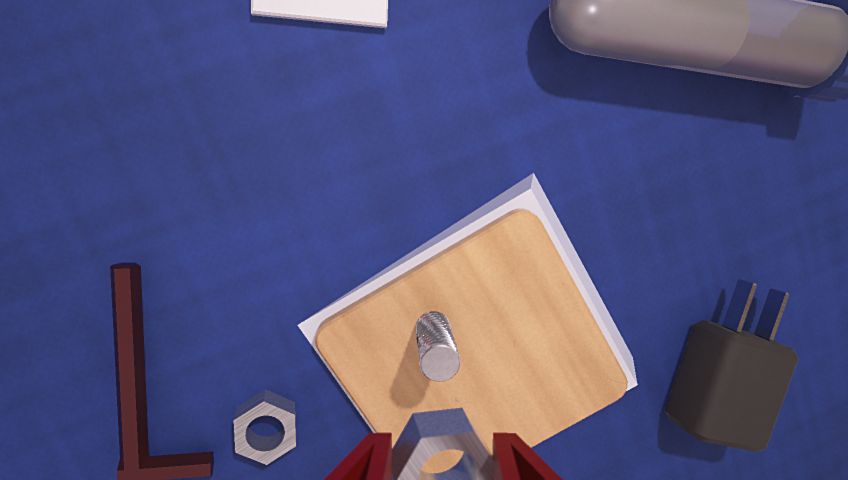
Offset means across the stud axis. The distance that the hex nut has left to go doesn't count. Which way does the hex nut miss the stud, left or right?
left
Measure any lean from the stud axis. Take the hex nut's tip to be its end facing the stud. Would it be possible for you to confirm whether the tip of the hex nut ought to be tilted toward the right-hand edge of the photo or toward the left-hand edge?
It ought to be tilted toward the right-hand edge.
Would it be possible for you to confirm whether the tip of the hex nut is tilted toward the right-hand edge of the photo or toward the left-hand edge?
It is tilted toward the left-hand edge.
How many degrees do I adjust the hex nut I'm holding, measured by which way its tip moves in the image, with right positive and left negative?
7.5°
